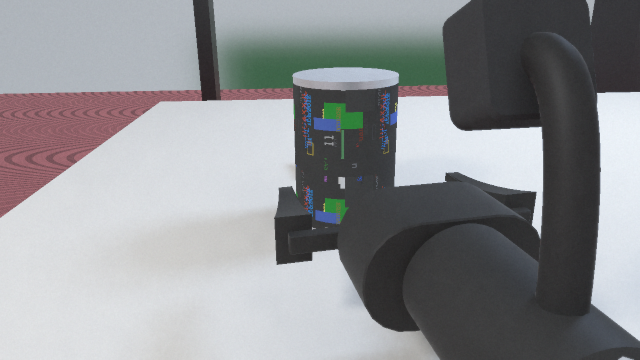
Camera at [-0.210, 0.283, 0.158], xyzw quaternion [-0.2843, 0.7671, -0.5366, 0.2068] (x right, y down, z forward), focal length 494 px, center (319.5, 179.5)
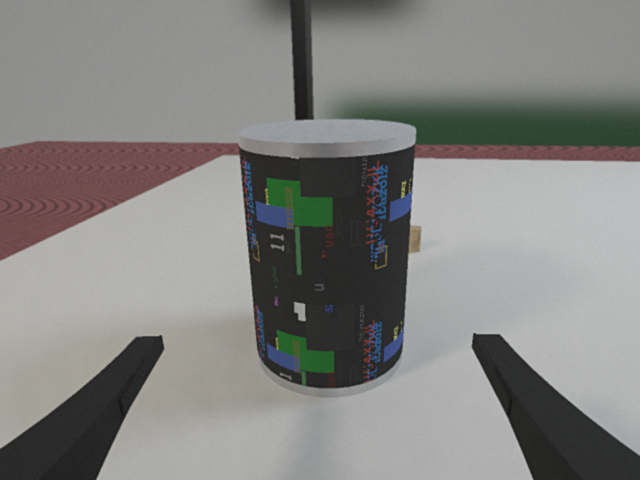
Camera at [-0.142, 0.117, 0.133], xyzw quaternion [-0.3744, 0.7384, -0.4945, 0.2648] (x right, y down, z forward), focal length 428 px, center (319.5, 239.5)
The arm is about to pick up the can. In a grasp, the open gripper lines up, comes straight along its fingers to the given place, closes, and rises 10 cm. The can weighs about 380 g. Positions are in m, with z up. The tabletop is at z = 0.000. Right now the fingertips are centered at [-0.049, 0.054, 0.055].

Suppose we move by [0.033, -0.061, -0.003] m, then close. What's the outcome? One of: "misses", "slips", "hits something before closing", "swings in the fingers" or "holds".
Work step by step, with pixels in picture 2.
Open fingertips: [279, 263] and [493, 261]
Their height above the table: 0.052 m
Way in: a finger hits the can at [274, 289].
Answer: hits something before closing
